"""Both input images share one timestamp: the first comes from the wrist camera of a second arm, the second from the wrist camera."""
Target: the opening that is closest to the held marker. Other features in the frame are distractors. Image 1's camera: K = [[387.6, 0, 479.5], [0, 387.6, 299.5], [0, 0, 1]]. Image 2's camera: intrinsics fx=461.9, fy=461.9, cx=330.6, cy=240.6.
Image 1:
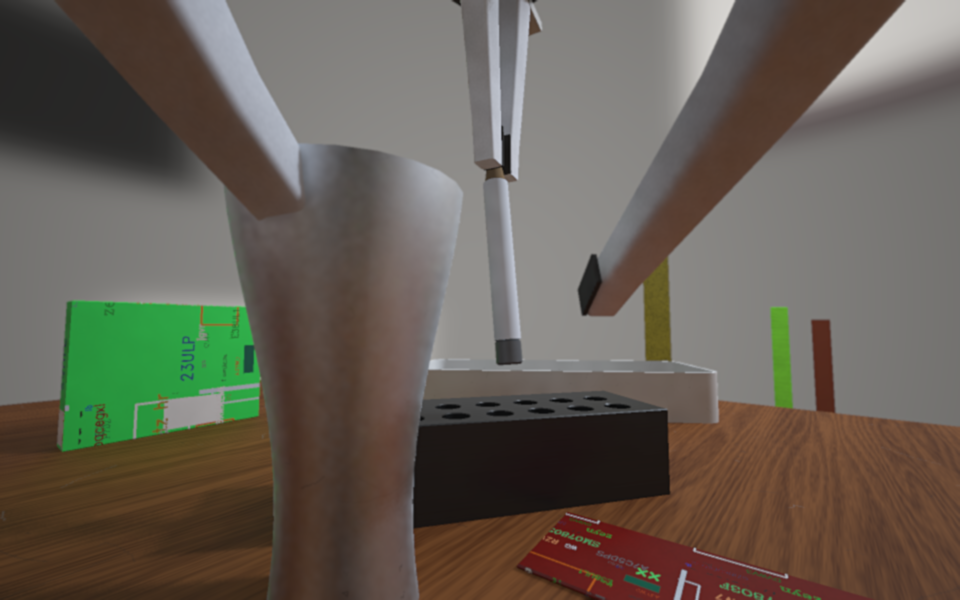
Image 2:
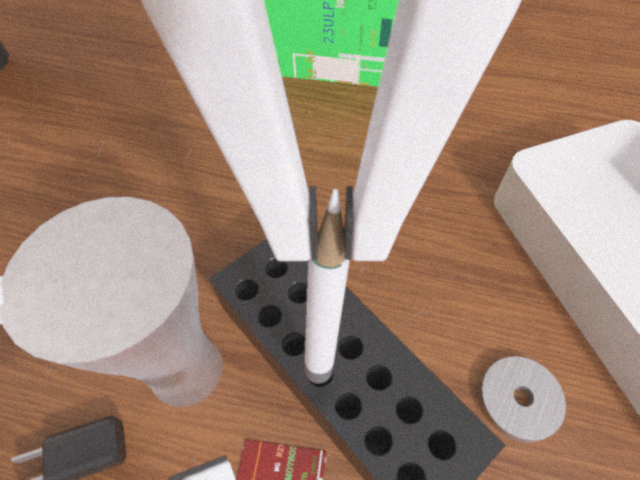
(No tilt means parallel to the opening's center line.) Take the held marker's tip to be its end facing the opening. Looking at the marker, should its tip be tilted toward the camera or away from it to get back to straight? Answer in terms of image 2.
away
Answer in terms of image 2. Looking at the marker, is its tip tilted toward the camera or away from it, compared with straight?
toward
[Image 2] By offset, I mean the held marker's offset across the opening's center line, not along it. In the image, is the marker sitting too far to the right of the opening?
No
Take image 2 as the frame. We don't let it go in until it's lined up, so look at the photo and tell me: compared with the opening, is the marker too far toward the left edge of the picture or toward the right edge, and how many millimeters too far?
Toward the left edge, 0.8 mm
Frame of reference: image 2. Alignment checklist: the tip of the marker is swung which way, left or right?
left
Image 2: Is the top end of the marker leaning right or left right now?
Right
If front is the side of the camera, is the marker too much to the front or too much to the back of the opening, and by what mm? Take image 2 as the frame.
Too much to the front, 4.8 mm.
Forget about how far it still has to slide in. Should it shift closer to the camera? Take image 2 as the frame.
No
